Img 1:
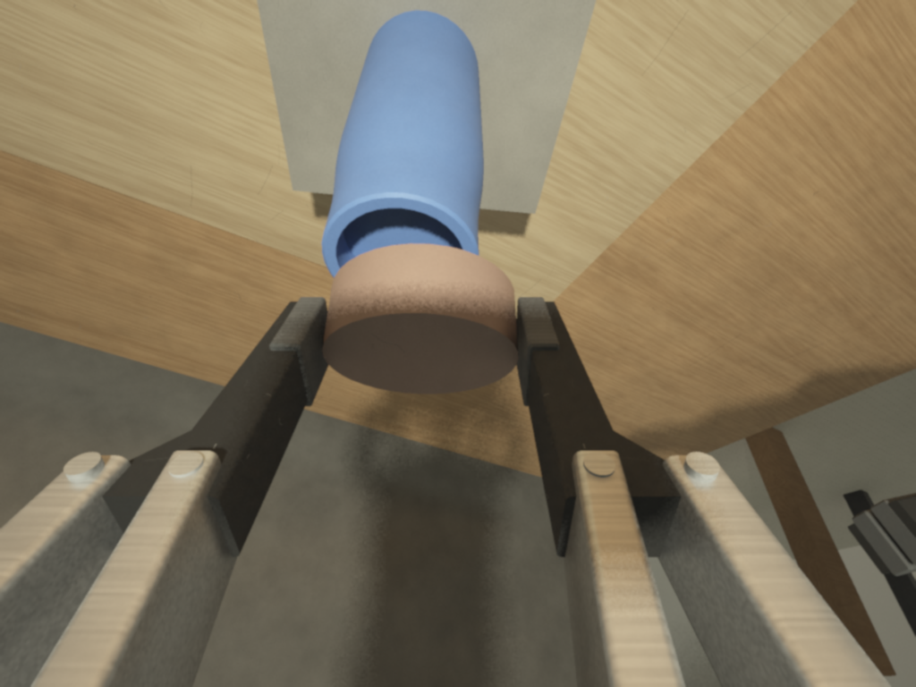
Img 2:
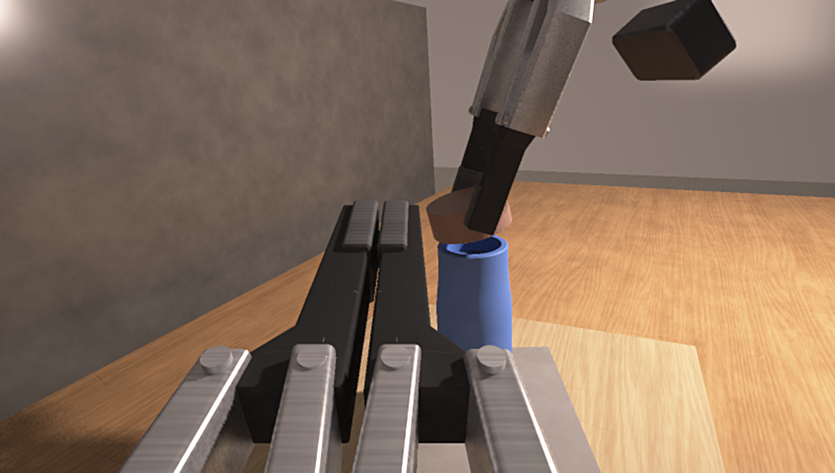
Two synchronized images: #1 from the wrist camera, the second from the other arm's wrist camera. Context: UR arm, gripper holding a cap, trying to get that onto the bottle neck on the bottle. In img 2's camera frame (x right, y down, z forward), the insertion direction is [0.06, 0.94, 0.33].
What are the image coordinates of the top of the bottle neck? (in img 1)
(401, 261)

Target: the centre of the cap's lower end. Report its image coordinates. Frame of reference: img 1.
(424, 299)

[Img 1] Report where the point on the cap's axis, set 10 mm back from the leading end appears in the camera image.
(422, 332)

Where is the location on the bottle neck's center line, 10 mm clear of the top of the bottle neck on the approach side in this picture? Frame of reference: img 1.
(398, 286)

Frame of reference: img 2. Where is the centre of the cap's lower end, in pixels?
(472, 227)

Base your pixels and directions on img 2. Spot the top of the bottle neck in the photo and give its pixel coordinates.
(472, 243)

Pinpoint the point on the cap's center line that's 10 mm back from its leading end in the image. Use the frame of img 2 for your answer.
(468, 211)

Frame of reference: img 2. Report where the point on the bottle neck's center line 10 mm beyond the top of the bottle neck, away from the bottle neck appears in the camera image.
(472, 228)

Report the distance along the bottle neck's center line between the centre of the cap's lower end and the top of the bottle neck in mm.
13.6 mm

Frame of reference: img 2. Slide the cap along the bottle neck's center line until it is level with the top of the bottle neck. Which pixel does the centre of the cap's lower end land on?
(472, 247)

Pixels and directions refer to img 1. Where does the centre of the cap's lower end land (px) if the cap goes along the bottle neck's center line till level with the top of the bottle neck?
(426, 264)

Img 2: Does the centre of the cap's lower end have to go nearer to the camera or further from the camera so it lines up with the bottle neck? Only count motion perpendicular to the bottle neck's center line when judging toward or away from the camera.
further

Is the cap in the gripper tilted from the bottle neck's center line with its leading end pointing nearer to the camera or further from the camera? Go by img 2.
further

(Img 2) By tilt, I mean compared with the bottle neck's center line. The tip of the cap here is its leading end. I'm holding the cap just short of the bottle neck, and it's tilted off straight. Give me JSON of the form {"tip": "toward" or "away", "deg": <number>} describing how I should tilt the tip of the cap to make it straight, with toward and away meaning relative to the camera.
{"tip": "toward", "deg": 2.1}

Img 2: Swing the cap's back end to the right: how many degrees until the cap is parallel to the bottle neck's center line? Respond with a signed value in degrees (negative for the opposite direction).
11.6

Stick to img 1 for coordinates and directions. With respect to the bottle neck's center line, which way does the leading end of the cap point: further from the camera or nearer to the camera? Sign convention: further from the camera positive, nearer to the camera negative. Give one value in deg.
-11.7

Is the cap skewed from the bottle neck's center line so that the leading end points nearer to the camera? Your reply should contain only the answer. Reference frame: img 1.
yes
